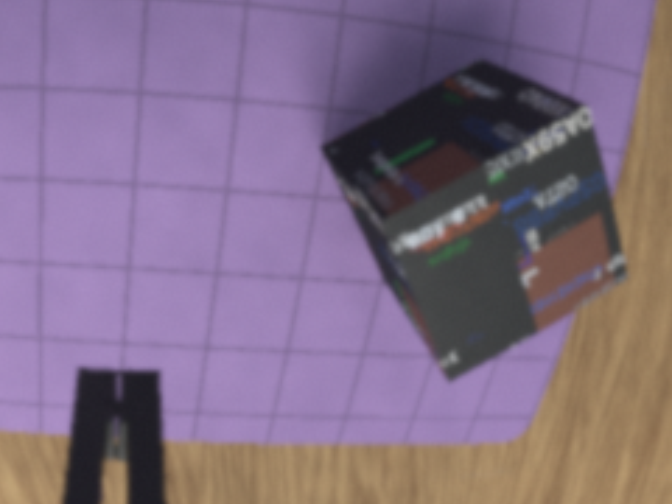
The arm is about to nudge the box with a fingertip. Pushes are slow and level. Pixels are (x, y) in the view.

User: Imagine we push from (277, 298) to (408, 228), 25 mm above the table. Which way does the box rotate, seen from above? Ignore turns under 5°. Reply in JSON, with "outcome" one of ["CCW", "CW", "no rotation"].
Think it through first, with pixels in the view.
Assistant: In the view, it goes mostly right.
The center of mass is at (472, 207). Projected to the push's height, it's at (460, 197).
The push's line passes through the center of mass.
Pushing right, through the center of mass, slides it with almost no turn.
Answer: {"outcome": "no rotation"}
